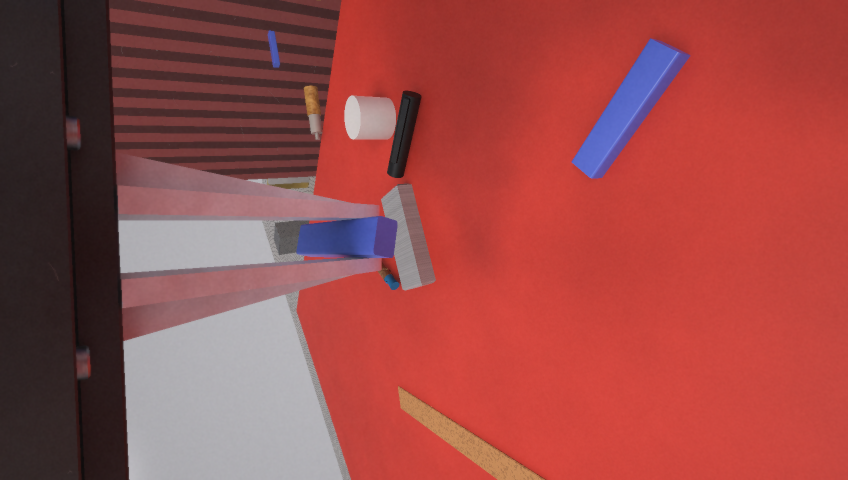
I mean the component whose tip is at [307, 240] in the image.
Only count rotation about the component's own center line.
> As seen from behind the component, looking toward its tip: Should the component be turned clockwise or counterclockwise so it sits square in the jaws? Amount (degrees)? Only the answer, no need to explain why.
13° counterclockwise

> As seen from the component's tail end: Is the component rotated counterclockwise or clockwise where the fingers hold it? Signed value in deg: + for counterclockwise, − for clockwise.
-13

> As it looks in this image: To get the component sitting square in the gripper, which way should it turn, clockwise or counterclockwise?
Counterclockwise

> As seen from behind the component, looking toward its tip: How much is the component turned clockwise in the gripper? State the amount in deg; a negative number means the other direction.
13
